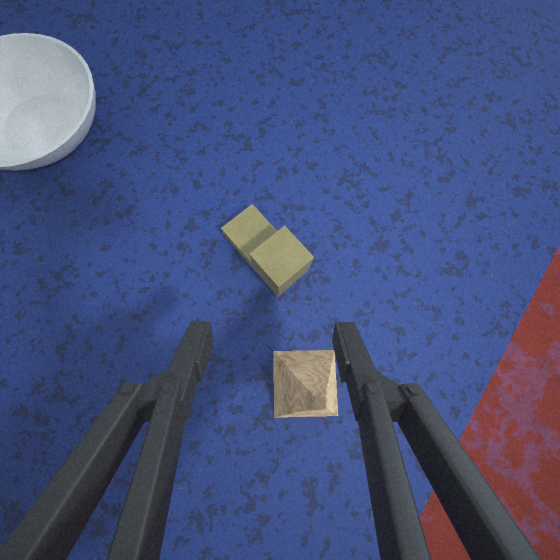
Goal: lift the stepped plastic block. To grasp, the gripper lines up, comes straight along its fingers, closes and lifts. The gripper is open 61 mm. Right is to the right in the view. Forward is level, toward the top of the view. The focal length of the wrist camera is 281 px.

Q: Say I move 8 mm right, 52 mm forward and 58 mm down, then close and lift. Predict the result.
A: It's held firmly, and lifts cleanly.

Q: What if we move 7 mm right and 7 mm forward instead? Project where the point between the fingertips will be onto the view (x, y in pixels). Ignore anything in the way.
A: (287, 317)

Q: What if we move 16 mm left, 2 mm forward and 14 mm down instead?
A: (244, 327)
